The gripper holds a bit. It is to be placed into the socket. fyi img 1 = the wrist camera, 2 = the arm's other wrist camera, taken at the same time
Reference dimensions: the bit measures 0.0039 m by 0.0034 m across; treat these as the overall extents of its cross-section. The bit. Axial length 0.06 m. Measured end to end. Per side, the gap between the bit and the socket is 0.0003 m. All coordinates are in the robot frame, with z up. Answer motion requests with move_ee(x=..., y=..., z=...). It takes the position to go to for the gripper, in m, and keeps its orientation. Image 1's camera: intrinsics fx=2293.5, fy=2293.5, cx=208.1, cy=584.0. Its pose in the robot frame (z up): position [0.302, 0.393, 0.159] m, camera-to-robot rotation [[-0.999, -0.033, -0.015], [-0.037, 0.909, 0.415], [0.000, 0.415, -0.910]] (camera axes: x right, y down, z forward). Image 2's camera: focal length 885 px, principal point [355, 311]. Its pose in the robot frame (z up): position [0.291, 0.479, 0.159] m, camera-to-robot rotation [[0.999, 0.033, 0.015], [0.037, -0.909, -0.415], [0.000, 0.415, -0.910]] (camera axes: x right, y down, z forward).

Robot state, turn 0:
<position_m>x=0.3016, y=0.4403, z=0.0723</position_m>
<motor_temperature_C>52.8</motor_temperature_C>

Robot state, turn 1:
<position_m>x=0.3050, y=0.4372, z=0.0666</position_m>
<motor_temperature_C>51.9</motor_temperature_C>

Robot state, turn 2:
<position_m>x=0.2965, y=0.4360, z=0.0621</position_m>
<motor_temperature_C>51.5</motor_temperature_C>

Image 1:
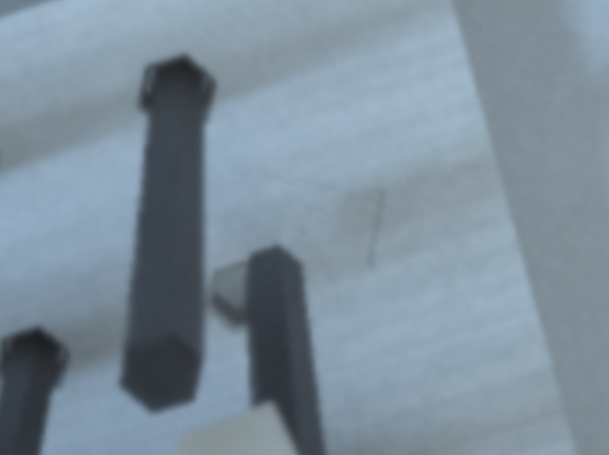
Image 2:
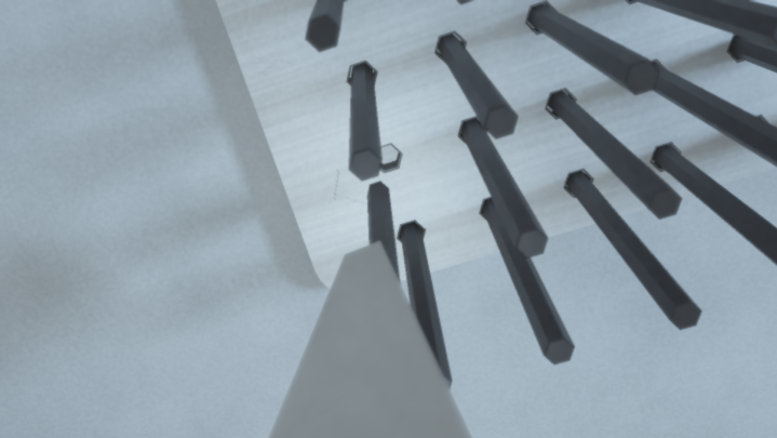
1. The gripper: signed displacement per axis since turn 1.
x=-0.0085, y=-0.0012, z=-0.0045
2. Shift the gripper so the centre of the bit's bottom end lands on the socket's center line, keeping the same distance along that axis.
move_ee(x=0.2981, y=0.4399, z=0.0621)
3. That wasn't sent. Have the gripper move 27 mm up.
move_ee(x=0.2965, y=0.4360, z=0.0891)
